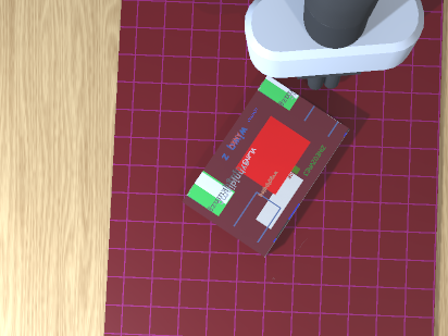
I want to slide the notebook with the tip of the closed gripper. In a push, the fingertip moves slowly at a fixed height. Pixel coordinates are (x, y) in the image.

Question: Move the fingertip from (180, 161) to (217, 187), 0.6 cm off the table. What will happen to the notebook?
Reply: It slides, and turns counterclockwise by about 20° (seen from above).
